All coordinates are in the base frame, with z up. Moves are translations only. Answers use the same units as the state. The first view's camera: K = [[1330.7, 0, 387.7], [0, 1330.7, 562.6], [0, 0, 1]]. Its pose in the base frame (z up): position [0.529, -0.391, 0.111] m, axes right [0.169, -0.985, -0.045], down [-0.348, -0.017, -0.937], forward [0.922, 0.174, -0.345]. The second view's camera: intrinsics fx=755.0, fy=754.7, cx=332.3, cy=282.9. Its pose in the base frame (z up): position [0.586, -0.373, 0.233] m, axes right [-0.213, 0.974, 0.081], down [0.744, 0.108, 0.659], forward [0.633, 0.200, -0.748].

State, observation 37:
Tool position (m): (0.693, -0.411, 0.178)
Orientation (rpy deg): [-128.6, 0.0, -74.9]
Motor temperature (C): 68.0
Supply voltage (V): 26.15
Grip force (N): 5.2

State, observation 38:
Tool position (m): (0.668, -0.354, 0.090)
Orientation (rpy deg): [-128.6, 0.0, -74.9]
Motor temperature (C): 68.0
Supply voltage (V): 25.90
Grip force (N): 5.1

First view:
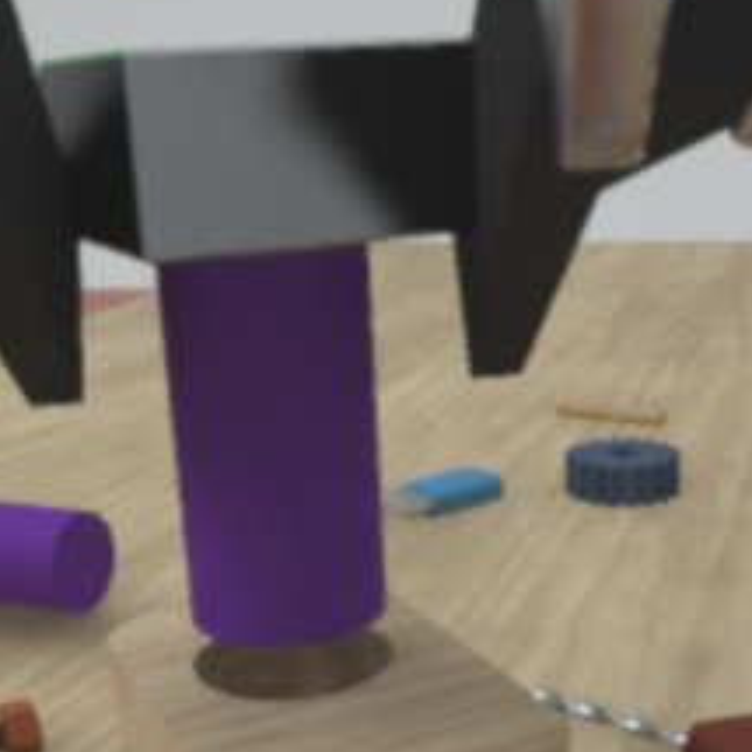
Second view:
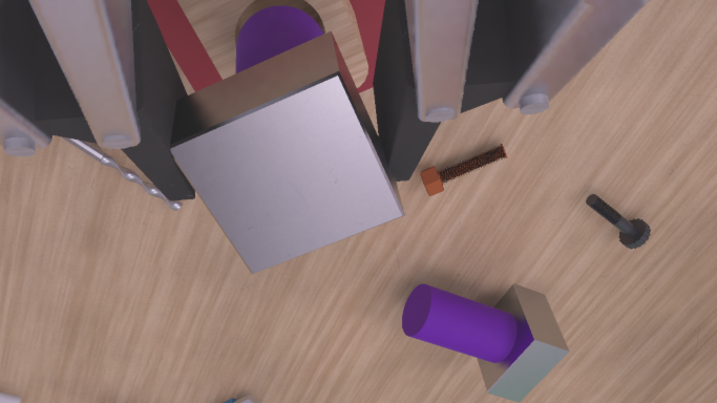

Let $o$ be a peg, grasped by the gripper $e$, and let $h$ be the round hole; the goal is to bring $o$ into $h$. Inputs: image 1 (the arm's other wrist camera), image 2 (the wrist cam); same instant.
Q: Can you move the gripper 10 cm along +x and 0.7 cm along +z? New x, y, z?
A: (0.768, -0.354, 0.097)

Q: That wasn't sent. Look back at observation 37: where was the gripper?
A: (0.693, -0.411, 0.178)

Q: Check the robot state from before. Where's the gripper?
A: (0.668, -0.354, 0.090)
